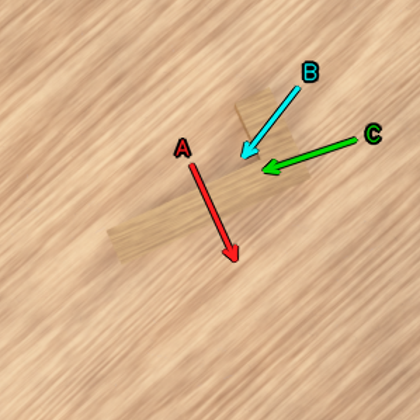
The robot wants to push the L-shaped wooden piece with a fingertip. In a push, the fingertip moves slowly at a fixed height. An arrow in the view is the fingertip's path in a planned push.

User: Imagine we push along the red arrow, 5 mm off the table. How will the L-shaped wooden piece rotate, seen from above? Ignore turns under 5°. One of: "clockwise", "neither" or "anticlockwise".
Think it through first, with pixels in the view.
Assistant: The push goes from [191, 165] to [234, 259].
In the view, it goes mostly down.
The center of mass is at [221, 185].
The push's line passes left of the center of mass.
Pushing down, left of the center of mass, turns it counterclockwise.
Answer: anticlockwise
